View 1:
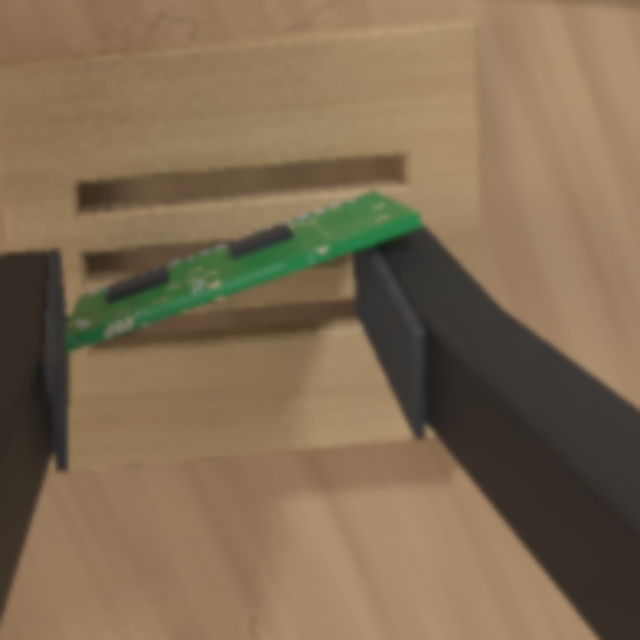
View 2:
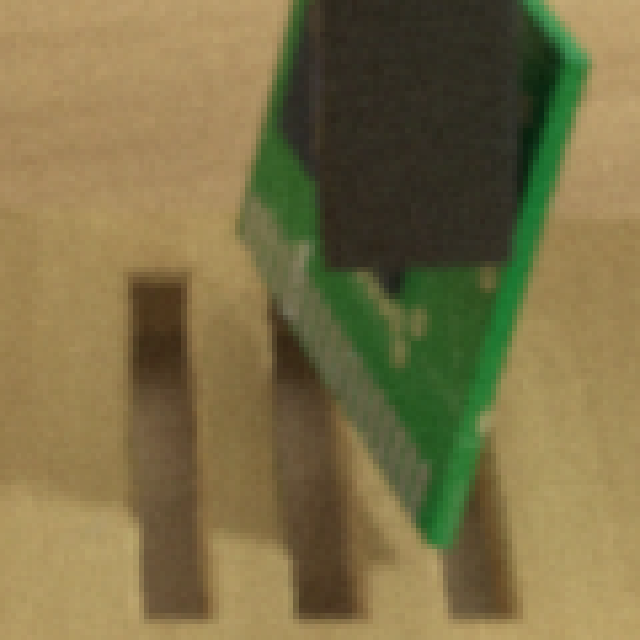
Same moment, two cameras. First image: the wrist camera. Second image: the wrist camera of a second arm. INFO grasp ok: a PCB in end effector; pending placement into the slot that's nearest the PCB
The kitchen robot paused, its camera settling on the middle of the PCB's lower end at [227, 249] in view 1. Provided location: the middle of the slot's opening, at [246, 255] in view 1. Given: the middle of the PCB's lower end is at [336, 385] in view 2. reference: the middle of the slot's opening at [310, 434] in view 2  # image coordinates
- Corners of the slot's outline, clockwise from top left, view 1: [83, 254], [408, 226], [409, 256], [86, 284]
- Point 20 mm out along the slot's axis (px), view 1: [265, 311]
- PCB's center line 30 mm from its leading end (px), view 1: [239, 282]
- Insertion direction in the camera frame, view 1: [-0.02, -0.28, 0.96]
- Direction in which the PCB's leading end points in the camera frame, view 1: [0.03, -0.09, 1.00]
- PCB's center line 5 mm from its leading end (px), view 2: [355, 313]
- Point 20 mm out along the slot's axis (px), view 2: [322, 135]
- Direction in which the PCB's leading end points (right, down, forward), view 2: [-0.25, 0.80, 0.55]
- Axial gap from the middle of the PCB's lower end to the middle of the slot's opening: 2 mm
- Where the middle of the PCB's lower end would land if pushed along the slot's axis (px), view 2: [335, 413]
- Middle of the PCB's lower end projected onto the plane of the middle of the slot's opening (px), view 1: [226, 244]
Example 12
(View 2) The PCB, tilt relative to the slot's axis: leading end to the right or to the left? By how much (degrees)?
Left, 10.8°
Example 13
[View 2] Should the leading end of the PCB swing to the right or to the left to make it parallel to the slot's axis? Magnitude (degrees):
Right, 10.8°
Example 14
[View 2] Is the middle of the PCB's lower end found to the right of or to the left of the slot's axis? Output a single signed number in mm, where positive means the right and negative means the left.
1
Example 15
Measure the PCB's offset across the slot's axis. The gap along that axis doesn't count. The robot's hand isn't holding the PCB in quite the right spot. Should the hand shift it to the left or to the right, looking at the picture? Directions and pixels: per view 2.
It should shift it to the left.
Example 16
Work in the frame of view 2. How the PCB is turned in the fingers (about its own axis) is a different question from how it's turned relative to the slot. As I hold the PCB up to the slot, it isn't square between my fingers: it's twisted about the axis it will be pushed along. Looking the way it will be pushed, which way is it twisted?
Counterclockwise
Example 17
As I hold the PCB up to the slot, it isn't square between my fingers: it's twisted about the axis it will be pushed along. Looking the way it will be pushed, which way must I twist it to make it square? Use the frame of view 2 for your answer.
Clockwise
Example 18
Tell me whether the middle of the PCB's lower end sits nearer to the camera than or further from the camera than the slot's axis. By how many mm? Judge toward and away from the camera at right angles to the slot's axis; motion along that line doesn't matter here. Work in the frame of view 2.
Further, 3 mm
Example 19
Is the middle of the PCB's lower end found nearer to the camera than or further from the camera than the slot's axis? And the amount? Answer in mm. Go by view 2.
Further, 3 mm
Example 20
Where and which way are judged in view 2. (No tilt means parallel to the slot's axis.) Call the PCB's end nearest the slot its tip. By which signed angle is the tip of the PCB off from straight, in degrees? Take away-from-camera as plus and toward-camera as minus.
-2.7°
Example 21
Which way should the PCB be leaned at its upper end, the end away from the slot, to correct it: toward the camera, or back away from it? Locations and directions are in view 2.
Toward the camera
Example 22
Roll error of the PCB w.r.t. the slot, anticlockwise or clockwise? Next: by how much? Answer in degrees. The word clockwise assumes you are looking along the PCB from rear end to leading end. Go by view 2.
Anticlockwise, 15.1°
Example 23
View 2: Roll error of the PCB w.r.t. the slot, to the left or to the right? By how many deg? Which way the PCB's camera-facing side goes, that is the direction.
Right, 15.1°
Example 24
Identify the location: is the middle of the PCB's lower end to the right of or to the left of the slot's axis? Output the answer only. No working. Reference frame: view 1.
Left
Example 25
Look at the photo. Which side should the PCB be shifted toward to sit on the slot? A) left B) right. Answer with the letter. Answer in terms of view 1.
B
